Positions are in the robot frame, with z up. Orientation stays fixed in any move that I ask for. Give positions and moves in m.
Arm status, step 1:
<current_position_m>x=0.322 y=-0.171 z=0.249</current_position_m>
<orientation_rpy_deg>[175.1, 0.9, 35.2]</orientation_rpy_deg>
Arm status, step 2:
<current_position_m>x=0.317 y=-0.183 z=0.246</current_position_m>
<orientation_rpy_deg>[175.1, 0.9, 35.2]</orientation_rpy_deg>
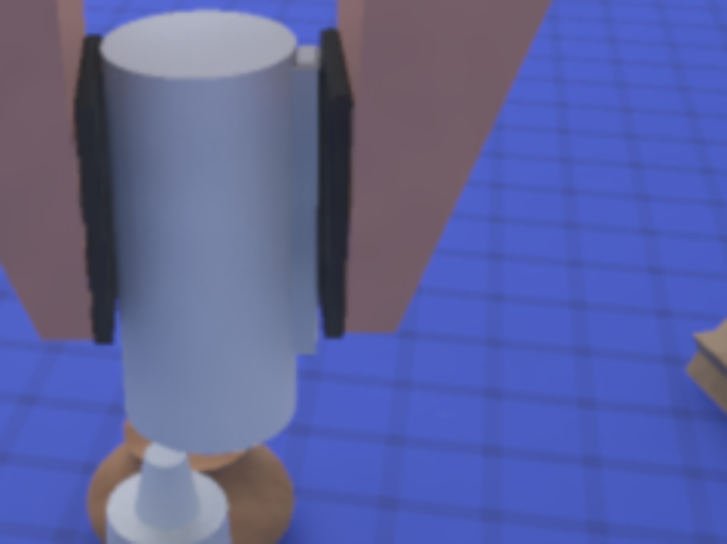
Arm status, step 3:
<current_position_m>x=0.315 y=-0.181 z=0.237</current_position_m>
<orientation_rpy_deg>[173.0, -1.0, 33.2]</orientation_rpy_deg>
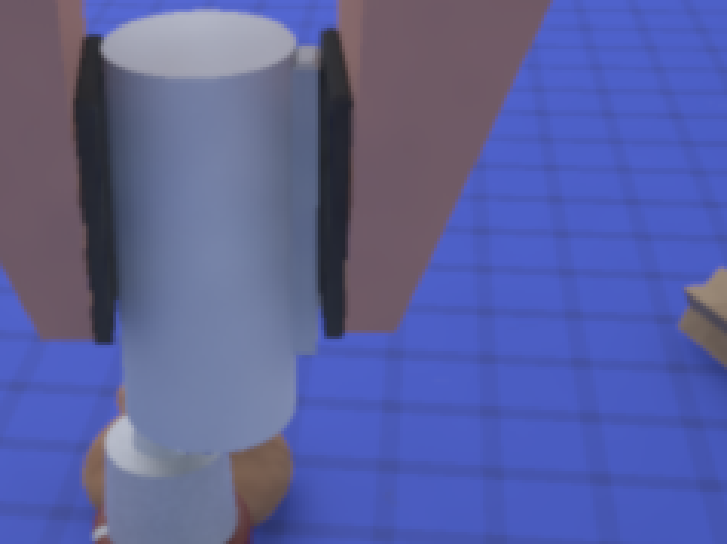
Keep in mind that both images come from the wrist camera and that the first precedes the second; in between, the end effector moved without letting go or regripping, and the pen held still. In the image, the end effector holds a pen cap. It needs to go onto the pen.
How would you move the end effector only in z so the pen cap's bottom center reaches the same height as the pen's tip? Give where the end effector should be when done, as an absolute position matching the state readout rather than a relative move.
x=0.315 y=-0.181 z=0.237
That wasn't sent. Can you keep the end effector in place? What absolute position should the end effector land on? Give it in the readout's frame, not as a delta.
x=0.315 y=-0.181 z=0.237
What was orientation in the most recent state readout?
[173.0, -1.0, 33.2]
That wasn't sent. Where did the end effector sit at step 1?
x=0.322 y=-0.171 z=0.249
